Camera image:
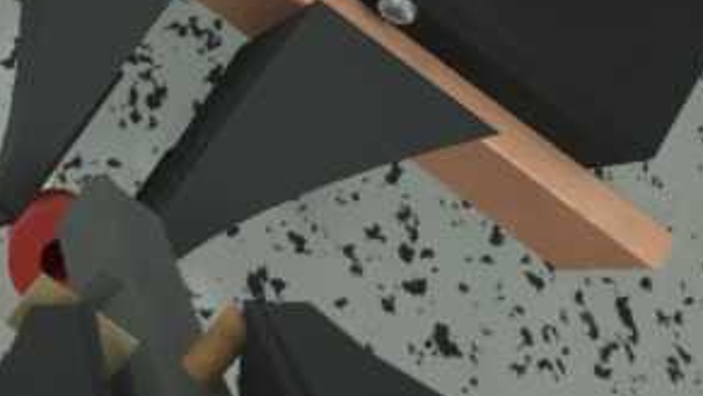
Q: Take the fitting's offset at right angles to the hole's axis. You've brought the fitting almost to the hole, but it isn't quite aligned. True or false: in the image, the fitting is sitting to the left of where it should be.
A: False
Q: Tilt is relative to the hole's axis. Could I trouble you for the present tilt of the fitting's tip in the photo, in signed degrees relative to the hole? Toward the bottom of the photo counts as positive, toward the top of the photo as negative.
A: -11°
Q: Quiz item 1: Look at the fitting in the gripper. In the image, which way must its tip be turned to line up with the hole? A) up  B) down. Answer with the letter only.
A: B
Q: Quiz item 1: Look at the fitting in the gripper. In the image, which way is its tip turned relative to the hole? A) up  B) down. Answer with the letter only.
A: A
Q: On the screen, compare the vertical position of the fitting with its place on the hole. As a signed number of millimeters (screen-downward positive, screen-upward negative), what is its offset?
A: -8 mm
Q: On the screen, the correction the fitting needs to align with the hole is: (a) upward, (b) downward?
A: (b) downward
